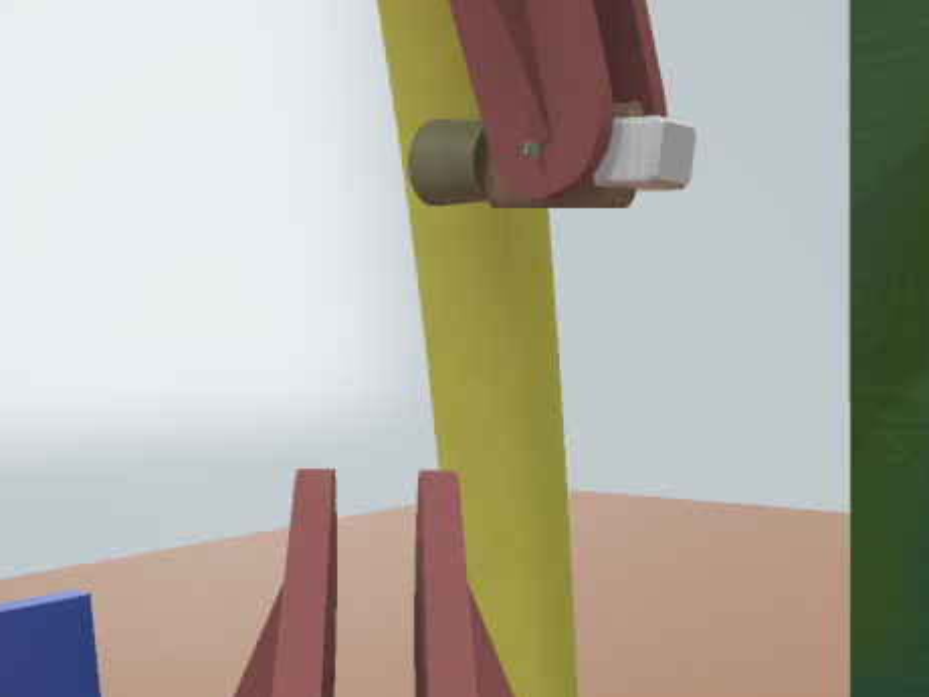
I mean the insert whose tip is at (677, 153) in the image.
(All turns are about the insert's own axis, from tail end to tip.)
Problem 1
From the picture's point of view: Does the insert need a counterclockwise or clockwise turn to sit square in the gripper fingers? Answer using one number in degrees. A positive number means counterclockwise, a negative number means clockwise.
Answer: 5.4
